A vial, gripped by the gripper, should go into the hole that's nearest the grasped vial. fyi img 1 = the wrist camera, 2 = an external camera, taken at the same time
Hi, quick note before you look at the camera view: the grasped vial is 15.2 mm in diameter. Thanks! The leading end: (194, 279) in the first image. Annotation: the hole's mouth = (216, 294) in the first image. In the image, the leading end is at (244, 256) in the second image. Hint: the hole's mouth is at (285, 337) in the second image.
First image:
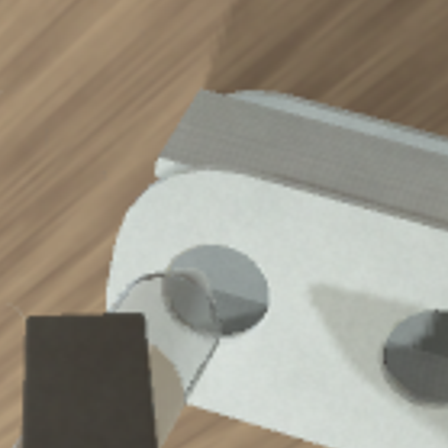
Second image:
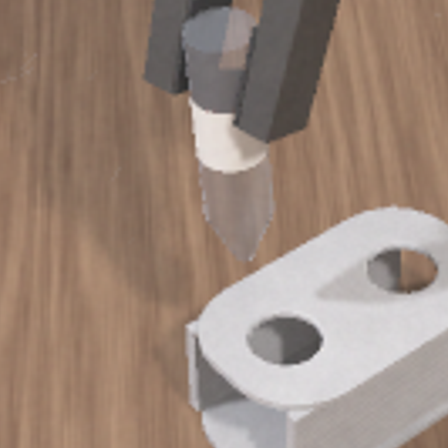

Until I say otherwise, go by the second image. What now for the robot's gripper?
Swing the vial's rear end 3° to the right, pivoting on its leading end. Move the vial 8.9 mm to the right and 8.4 mm nearer to the camera. Then slide it straight in.
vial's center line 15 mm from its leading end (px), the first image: (163, 328)
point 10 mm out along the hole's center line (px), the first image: (200, 327)
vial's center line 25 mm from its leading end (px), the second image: (235, 171)
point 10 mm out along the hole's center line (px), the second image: (285, 305)
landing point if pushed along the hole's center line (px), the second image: (245, 311)
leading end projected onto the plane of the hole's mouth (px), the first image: (222, 224)
